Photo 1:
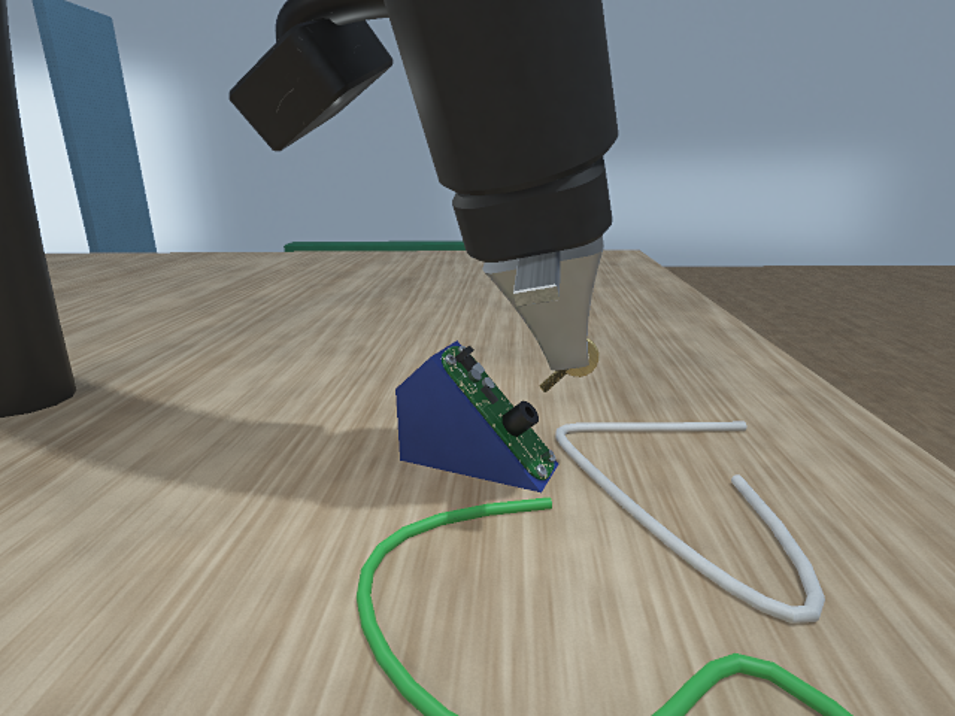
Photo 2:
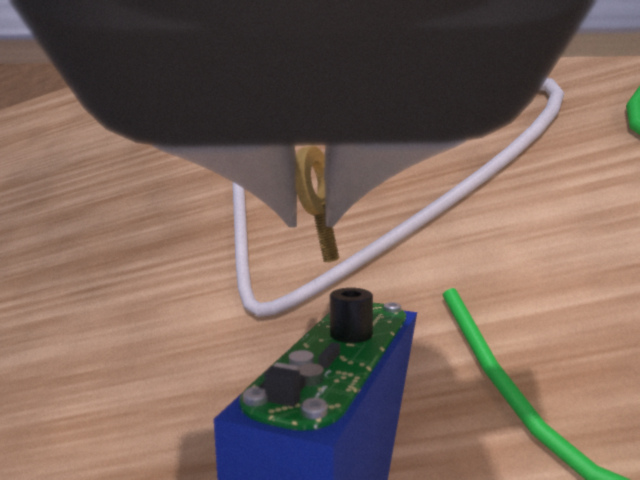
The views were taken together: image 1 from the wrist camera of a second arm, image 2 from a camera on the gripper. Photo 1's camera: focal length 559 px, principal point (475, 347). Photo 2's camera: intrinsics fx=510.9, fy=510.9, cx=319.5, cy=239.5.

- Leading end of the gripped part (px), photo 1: (542, 388)
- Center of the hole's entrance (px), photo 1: (529, 411)
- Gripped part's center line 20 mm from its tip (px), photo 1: (573, 361)
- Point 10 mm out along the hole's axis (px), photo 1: (544, 401)
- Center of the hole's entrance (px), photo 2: (351, 293)
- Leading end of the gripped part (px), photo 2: (331, 259)
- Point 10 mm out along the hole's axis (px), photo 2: (351, 261)
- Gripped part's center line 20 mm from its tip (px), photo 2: (316, 191)
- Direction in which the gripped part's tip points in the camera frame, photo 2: [0.21, 0.95, 0.22]
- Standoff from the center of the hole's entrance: 11.1 mm
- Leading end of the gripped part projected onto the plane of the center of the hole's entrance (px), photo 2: (331, 296)
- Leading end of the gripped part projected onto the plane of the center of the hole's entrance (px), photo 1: (526, 400)

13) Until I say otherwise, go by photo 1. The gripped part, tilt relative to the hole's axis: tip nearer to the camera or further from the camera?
Nearer

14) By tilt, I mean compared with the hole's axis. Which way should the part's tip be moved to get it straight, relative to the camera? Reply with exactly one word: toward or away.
away

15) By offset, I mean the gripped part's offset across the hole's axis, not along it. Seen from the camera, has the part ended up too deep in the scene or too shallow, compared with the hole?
Too deep

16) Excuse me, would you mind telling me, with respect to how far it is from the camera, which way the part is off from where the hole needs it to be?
Too far from the camera

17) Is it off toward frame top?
Yes

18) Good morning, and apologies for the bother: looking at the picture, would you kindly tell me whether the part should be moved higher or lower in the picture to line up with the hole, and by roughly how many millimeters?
Lower, by 5.1 mm

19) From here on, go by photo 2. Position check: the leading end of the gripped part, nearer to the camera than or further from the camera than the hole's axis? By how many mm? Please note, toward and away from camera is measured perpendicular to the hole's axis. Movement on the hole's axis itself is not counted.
2.8 mm nearer

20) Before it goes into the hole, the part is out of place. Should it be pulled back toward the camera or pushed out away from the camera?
Pushed out
